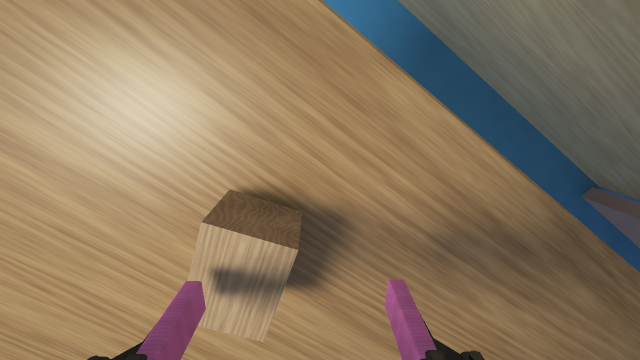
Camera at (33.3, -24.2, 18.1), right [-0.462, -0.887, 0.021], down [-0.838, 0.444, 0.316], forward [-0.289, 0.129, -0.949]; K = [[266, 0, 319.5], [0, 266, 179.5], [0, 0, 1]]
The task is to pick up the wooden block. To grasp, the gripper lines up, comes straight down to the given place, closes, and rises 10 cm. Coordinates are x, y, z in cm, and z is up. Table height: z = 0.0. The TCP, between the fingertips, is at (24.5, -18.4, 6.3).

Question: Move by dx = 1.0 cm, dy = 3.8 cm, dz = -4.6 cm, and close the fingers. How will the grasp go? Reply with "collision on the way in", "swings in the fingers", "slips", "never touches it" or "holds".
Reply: holds

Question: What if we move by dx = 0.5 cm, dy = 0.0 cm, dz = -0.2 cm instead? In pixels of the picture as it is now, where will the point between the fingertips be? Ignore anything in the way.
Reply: (291, 284)

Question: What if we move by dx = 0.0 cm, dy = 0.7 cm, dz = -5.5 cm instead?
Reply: (292, 244)

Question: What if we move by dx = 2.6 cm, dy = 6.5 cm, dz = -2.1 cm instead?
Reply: (186, 280)

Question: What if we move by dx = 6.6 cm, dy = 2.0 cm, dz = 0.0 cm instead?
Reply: (192, 213)

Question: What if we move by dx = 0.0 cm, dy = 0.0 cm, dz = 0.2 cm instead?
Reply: (295, 296)

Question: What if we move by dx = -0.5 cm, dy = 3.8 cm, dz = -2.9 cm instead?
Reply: (252, 290)

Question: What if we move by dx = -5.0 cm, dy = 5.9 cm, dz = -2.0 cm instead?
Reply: (259, 356)

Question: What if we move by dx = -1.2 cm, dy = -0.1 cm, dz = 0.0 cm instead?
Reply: (307, 308)
